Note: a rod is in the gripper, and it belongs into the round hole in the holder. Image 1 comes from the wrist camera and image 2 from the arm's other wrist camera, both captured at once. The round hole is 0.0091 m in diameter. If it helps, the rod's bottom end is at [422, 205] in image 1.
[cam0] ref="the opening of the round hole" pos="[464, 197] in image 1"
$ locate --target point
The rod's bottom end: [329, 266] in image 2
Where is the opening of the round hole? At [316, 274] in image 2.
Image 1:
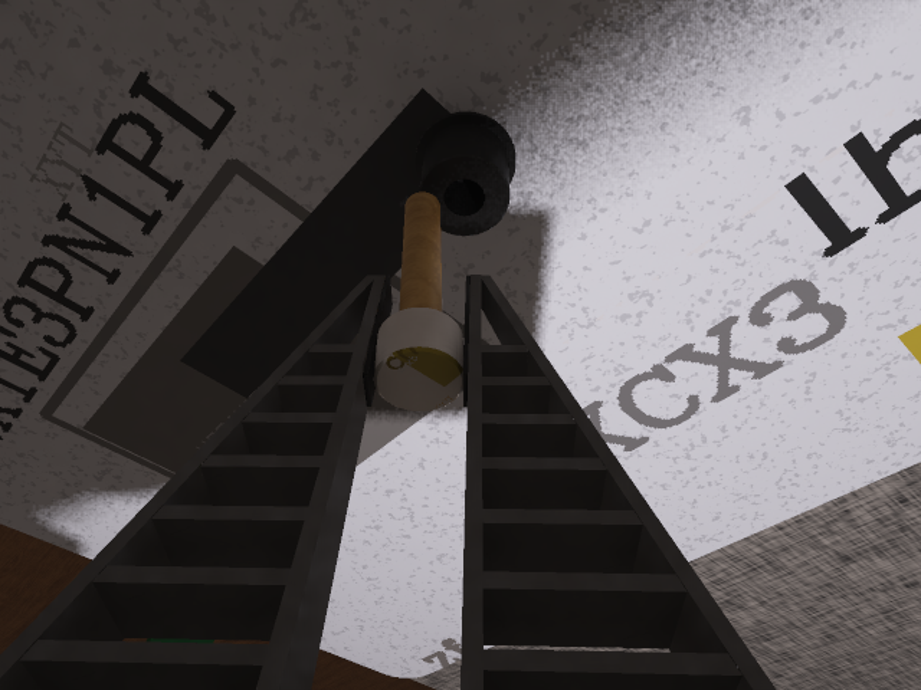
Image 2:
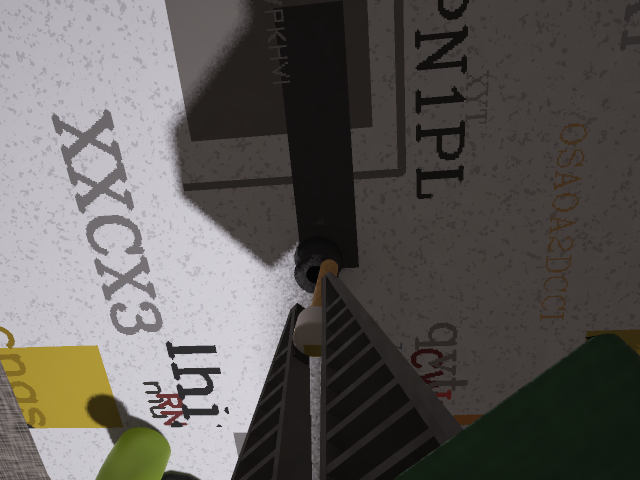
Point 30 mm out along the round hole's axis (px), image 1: [461, 277]
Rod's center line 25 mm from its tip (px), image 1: [421, 273]
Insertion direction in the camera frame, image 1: [0.03, -0.66, 0.75]
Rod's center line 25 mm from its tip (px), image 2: [323, 295]
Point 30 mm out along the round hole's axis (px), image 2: [310, 309]
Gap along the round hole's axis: 4 mm
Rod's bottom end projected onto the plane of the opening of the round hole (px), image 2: [330, 262]
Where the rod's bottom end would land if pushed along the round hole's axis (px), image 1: [423, 196]
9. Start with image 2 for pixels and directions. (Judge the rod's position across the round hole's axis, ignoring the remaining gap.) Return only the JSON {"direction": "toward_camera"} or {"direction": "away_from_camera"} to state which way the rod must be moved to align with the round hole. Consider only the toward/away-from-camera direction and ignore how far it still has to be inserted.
{"direction": "away_from_camera"}
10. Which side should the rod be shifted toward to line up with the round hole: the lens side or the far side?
the far side
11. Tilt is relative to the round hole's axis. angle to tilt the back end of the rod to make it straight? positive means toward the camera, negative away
+2°
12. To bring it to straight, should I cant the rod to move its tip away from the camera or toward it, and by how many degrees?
Tip away from the camera, 2°
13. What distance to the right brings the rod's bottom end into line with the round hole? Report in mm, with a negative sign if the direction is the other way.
-5
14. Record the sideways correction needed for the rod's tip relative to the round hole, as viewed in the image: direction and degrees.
Left, 2°
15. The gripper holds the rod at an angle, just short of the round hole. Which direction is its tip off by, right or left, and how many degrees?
Right, 2 degrees
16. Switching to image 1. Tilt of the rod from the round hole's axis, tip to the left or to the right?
Left
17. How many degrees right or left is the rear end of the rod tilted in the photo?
3° right.
